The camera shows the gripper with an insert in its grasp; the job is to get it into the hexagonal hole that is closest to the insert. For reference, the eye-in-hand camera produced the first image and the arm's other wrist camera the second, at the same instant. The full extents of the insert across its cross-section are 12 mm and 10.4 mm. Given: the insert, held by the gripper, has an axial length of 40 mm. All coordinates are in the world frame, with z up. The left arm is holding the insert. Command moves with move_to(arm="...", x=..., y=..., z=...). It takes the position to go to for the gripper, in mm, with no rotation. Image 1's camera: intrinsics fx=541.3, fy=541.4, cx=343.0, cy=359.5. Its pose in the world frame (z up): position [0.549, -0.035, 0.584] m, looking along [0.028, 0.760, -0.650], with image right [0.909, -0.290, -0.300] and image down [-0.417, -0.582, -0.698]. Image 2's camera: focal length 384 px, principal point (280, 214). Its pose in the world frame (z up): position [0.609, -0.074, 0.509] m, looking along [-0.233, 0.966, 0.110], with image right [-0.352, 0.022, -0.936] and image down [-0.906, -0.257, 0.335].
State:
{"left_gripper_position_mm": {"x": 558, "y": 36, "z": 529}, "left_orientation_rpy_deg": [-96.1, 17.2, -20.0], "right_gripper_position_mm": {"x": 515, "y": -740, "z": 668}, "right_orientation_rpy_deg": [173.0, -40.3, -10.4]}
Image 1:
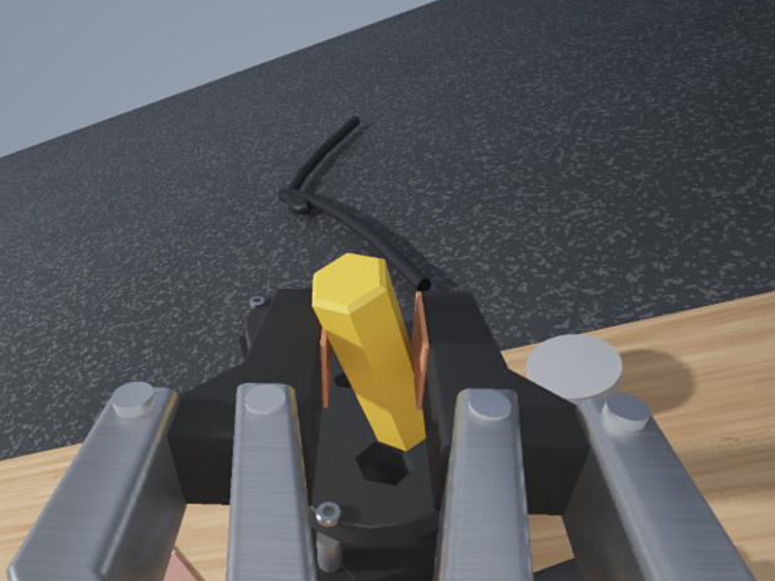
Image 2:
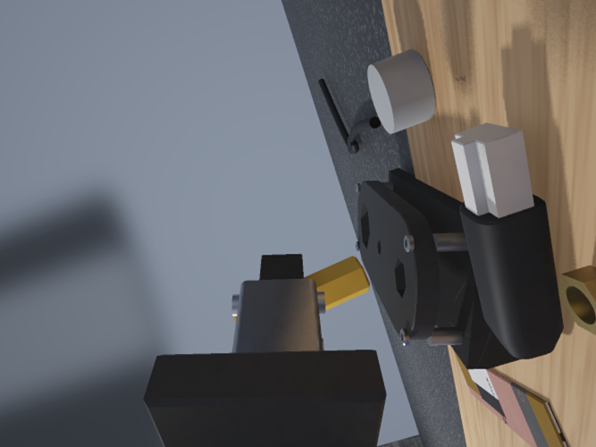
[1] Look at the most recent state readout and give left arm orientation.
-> [-96.1, 17.2, -20.0]
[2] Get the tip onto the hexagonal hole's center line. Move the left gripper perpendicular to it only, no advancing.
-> move_to(arm="left", x=555, y=38, z=530)
